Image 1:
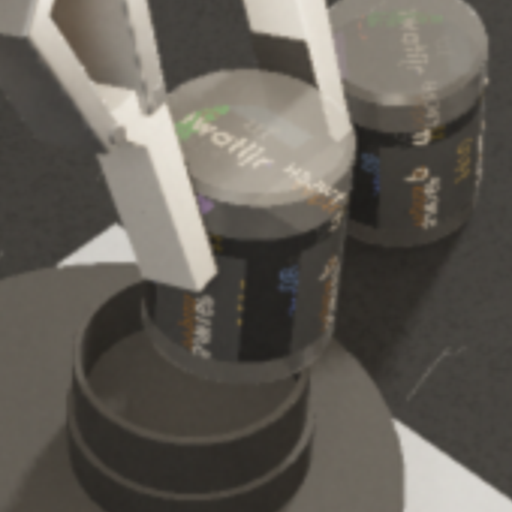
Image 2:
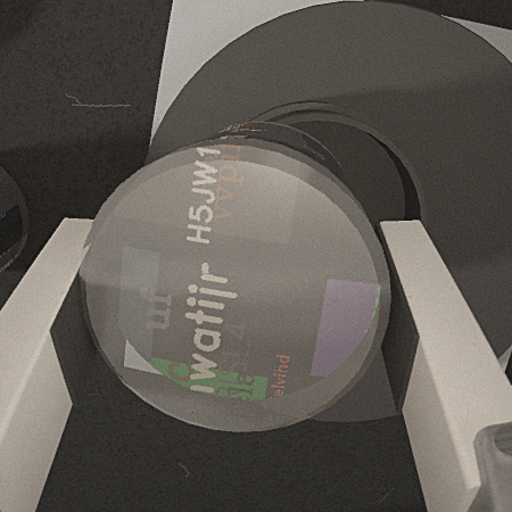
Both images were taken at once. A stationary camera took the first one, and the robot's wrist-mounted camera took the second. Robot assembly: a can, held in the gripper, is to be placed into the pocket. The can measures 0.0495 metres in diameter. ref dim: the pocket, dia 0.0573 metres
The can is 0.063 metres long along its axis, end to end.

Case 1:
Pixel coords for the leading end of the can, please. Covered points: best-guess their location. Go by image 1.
(237, 320)

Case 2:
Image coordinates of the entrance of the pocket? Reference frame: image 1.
(192, 352)

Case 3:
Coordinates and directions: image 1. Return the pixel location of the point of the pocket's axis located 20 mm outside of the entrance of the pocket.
(192, 297)

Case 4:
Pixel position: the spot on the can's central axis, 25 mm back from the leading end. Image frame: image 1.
(243, 249)

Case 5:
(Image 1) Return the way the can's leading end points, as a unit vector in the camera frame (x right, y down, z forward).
[-0.08, 0.65, 0.76]

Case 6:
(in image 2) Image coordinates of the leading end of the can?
(260, 214)

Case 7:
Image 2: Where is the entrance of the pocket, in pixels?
(316, 227)

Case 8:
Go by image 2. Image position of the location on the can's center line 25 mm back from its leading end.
(251, 240)

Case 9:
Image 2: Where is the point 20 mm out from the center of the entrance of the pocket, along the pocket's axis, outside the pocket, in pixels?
(322, 249)

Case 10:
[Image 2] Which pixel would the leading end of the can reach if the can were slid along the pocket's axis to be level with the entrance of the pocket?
(260, 213)

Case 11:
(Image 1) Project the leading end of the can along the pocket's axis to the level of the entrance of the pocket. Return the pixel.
(237, 324)

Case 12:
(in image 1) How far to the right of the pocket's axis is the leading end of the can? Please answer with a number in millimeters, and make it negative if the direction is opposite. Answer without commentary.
11

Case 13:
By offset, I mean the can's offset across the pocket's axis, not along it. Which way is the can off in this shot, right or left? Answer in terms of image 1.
It's off to the right.

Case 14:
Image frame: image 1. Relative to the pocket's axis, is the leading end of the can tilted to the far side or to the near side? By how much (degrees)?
near side, 2°

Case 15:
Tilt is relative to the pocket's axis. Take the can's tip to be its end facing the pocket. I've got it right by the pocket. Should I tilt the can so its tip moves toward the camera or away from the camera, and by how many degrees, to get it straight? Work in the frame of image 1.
Tip away from the camera, 2°

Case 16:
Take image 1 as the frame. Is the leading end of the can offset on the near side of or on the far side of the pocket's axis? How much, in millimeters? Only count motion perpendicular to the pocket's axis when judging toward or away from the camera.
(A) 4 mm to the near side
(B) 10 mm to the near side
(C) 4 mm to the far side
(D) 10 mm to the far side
D

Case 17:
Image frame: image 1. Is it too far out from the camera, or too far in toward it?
Too far out from the camera, 10 mm.

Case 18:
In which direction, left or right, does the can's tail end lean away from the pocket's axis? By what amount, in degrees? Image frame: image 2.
left, 3°

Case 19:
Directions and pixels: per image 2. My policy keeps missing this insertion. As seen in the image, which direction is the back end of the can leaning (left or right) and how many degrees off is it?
Left, 3 degrees
